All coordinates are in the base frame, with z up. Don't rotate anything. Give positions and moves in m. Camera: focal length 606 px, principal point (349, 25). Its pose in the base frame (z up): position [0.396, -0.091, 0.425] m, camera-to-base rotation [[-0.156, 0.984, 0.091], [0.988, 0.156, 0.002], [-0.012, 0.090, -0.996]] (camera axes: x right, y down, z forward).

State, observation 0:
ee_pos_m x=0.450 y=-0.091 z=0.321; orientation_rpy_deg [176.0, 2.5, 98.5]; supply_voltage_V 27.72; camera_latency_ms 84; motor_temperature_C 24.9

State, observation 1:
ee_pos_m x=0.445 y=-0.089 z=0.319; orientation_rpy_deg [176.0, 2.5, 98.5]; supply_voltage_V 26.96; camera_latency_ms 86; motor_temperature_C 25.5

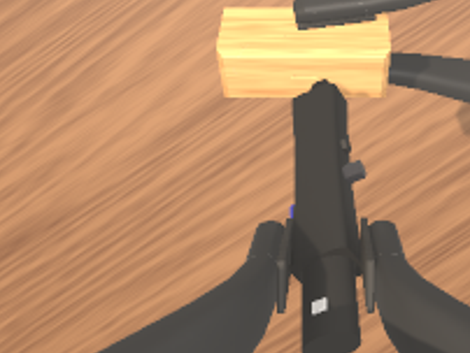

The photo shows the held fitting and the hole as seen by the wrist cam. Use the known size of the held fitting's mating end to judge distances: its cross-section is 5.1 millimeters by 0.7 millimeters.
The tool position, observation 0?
x=0.450 y=-0.091 z=0.321
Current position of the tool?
x=0.445 y=-0.089 z=0.319
